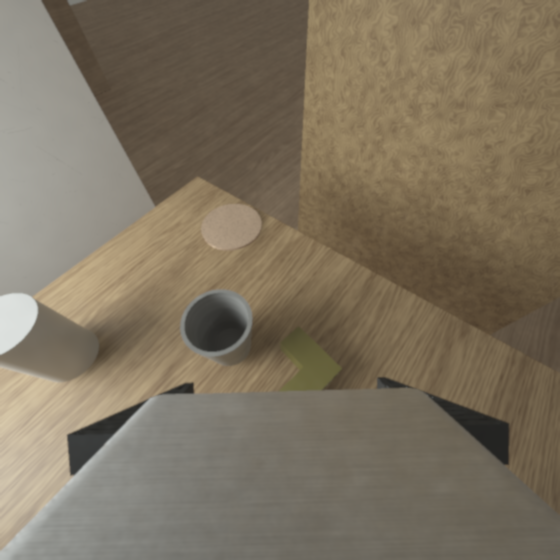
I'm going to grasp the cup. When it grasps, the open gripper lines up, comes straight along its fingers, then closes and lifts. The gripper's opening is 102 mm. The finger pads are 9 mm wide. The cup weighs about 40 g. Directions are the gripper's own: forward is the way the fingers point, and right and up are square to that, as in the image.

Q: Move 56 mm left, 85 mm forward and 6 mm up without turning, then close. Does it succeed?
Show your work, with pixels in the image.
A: Open fingertips: [161, 339] and [277, 336]
Their height above the table: 62 mm
Way in: clear.
The fingers overlap it by 13 mm from their tips.
Width at the pads: 56 mm
Once gripped, the pads press on it about 20° from head-on.
Weight: about 40 g
Center of mass: [224, 335]
The pads can hold that.
Answer: Yes.

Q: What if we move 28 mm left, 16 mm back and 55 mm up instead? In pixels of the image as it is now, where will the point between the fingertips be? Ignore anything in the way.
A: [225, 293]

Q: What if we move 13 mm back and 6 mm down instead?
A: [286, 410]

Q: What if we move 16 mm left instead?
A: [257, 388]

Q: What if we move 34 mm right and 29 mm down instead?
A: [346, 435]

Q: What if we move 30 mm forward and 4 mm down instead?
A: [285, 373]

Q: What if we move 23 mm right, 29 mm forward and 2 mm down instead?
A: [320, 369]

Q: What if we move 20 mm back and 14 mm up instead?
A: [285, 379]

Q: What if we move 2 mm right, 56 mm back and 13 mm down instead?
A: [295, 498]
